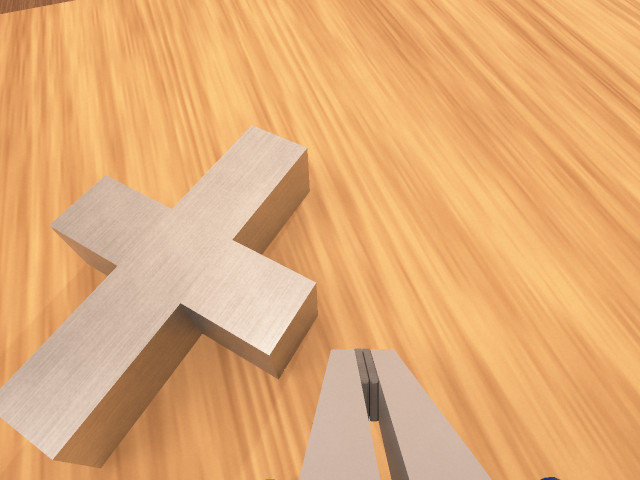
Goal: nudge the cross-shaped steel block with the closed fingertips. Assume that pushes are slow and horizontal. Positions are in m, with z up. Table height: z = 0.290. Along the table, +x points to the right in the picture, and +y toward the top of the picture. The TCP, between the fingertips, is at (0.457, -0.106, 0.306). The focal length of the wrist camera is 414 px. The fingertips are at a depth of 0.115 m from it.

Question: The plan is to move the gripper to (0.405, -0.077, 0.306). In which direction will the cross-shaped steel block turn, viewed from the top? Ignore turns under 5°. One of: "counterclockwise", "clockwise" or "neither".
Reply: neither

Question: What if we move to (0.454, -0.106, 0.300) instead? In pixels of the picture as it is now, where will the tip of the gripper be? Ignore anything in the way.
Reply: (350, 371)
